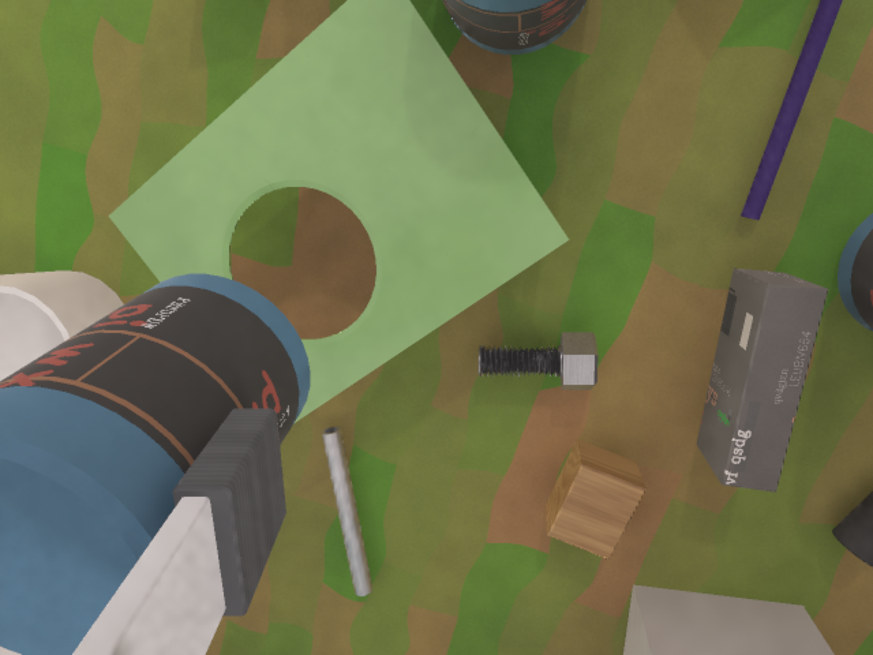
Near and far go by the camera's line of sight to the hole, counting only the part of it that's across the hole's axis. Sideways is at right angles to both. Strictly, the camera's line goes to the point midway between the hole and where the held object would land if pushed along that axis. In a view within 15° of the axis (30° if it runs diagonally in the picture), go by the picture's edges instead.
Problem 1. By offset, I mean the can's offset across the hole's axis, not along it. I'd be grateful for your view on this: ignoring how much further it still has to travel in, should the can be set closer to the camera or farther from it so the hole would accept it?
closer

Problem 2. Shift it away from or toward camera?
Toward

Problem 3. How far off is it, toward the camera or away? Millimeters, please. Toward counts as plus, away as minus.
-13 mm

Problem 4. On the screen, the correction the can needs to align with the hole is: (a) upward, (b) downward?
(a) upward

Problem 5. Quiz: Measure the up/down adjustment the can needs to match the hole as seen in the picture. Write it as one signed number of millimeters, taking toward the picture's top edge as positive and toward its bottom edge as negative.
+13 mm

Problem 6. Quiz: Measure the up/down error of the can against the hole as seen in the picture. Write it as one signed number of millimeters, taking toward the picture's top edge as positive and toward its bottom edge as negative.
-13 mm

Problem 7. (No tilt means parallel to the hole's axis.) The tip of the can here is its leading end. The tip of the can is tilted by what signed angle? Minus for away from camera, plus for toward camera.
+5°

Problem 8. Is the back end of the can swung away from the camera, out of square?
Yes

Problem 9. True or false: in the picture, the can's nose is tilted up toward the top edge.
True
